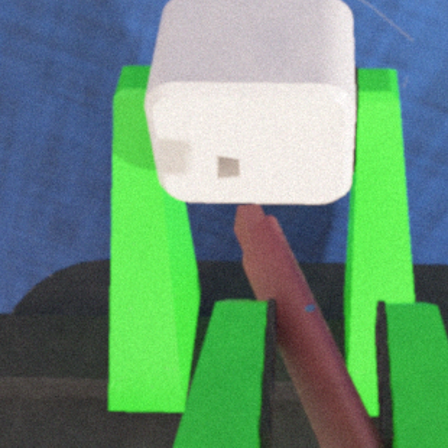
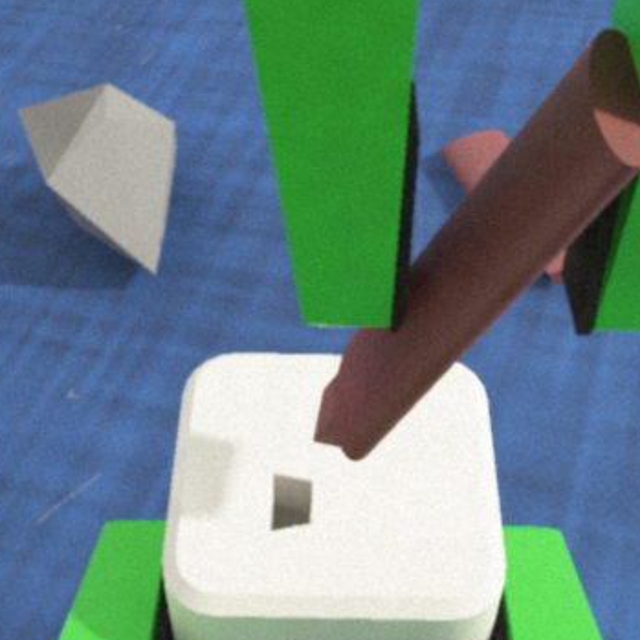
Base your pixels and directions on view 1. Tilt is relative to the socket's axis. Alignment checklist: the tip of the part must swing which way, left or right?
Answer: right
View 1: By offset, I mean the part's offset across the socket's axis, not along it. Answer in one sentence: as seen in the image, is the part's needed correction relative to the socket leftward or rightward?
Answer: Its needed correction is leftward.
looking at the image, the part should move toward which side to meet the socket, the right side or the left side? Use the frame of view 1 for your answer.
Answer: the left side
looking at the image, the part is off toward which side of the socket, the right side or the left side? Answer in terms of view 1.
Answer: the right side
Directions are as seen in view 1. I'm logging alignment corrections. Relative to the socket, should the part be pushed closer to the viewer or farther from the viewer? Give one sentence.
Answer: It should be pushed farther from the viewer.
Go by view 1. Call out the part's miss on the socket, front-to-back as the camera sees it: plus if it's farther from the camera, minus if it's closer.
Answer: -2 mm
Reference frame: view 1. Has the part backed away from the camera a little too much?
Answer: No
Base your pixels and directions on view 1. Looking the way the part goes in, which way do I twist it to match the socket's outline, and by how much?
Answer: Counterclockwise, 9°
